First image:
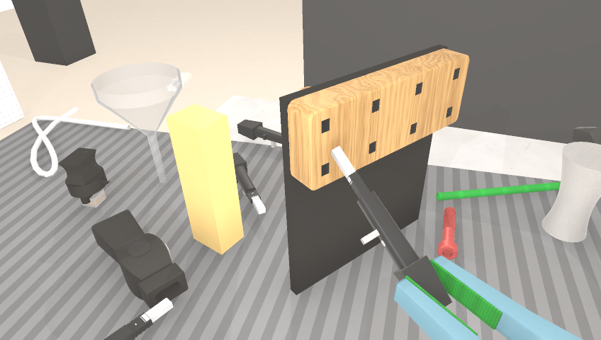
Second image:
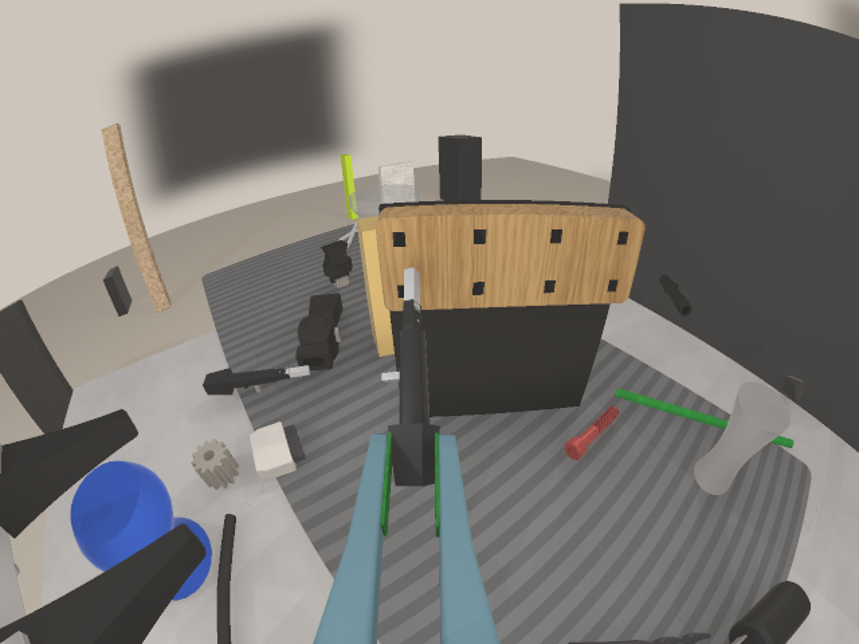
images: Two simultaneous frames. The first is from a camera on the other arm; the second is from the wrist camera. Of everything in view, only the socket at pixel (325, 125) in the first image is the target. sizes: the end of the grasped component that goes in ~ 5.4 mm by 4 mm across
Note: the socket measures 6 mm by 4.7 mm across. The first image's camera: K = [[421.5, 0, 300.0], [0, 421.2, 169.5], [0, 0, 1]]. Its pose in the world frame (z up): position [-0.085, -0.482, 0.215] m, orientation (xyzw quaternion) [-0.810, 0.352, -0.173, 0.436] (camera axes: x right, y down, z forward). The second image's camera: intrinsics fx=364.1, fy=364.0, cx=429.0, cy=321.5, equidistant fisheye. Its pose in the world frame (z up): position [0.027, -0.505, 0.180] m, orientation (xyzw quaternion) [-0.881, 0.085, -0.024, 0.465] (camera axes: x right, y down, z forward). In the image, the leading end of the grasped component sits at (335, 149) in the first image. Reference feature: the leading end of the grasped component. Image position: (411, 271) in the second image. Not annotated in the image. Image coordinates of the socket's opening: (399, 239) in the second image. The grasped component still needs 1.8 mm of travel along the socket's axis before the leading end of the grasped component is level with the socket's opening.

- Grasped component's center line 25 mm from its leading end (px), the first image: (365, 196)
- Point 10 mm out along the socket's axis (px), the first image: (341, 134)
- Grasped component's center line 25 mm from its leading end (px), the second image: (412, 332)
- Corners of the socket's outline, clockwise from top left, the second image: (392, 232), (404, 231), (405, 246), (393, 247)
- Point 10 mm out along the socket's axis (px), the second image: (397, 249)
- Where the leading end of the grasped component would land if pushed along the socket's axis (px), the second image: (412, 269)
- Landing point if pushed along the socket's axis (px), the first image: (332, 148)
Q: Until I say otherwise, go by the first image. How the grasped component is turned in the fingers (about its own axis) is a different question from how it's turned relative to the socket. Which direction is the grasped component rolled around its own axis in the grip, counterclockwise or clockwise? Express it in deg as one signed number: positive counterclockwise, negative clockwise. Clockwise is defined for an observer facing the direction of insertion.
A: +23
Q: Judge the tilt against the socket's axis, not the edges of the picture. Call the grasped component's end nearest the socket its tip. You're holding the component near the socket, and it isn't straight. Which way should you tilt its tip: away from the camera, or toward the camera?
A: away
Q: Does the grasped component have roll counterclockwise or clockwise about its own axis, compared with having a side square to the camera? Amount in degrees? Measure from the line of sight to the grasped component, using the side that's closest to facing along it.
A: Unclear from this view: somewhere between 38° clockwise and 10° clockwise. A closer look or another angle would help.
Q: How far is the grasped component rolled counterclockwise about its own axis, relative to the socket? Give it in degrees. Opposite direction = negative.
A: +21
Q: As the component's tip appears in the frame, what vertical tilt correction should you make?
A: Tip tilted down
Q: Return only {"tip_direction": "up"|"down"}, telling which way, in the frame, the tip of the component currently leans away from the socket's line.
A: {"tip_direction": "up"}
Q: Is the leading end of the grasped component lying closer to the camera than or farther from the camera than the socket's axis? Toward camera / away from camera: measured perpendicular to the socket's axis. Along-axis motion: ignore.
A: Farther
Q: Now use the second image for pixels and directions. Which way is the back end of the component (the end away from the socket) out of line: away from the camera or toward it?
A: Away from the camera
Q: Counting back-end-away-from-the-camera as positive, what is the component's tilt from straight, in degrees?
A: 34 degrees
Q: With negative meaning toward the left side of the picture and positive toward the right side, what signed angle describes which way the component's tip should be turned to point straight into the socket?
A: +5°
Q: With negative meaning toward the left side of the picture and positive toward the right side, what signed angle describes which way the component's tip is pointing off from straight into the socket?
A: -5°
